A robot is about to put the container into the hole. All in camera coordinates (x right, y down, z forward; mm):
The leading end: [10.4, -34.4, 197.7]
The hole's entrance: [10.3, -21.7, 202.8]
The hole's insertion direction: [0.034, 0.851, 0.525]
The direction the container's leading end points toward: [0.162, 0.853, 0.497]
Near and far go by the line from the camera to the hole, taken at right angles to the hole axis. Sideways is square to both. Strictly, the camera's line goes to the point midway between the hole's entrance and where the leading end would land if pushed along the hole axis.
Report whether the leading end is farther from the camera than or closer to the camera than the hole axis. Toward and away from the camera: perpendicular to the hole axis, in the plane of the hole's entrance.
Farther
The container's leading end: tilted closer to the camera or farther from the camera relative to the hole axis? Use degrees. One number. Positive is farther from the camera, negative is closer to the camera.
-1
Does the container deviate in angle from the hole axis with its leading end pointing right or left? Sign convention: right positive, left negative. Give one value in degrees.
7
